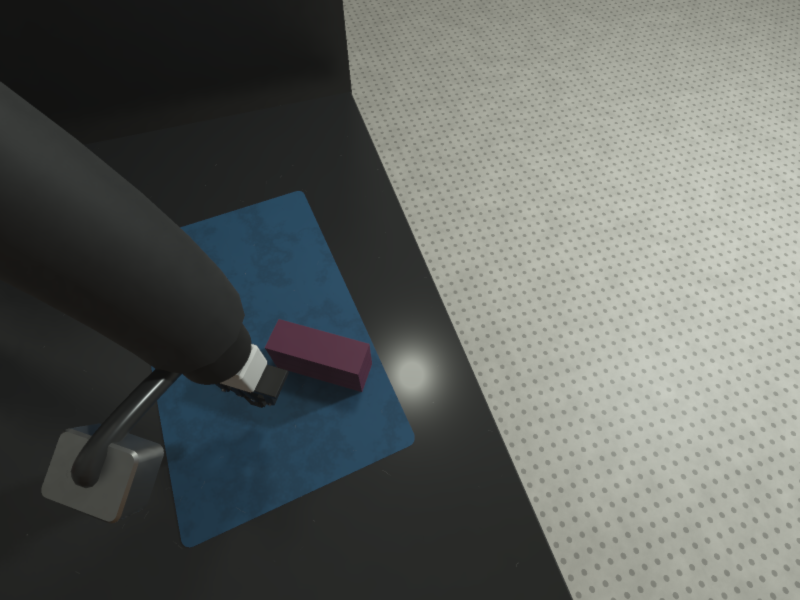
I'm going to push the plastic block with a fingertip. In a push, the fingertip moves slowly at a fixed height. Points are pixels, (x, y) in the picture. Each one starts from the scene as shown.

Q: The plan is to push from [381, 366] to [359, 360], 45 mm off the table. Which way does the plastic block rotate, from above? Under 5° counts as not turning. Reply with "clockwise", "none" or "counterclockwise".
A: none

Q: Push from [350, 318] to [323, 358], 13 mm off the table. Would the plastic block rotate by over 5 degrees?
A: No.

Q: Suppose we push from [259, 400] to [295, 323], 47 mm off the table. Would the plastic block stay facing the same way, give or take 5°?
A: No.

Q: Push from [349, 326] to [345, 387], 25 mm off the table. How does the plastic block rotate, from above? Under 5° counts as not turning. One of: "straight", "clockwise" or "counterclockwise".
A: clockwise

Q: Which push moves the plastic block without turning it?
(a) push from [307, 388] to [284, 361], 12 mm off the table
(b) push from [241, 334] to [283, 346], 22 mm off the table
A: (b)
